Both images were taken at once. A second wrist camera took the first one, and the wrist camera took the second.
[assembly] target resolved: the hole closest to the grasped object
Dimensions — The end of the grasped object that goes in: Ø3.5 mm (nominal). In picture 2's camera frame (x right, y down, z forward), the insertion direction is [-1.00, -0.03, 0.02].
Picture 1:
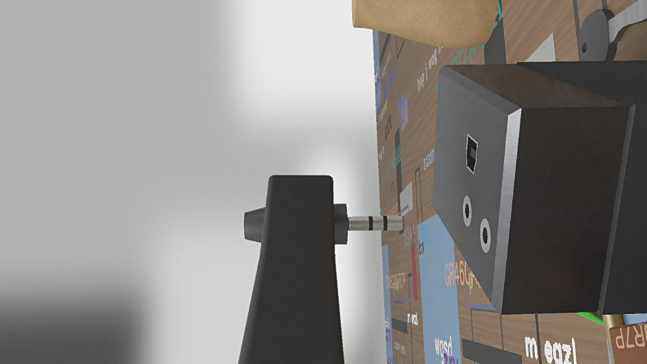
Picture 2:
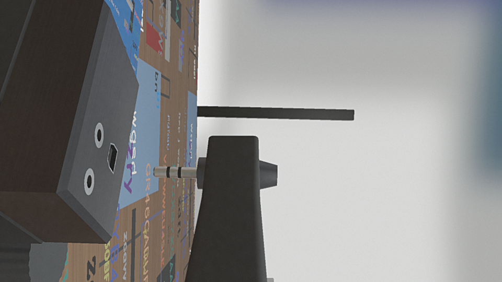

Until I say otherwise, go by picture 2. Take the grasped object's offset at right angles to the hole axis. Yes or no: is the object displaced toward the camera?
No
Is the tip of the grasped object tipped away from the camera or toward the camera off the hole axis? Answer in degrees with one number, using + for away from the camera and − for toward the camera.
0
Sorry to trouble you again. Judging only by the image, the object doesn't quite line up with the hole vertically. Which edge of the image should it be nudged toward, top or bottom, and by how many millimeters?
Bottom, 3.6 mm
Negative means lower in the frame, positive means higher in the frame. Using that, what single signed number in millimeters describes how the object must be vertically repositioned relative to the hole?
-3.6 mm
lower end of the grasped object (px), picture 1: (403, 222)
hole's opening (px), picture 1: (485, 235)
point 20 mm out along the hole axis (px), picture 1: (401, 237)
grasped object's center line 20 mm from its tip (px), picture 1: (321, 224)
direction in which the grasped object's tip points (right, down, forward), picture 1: [1.00, -0.02, 0.04]
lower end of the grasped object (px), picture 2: (154, 171)
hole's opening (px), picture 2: (89, 181)
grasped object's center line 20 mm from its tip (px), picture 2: (217, 173)
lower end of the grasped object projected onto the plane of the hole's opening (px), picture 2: (94, 170)
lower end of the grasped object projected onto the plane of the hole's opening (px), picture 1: (480, 220)
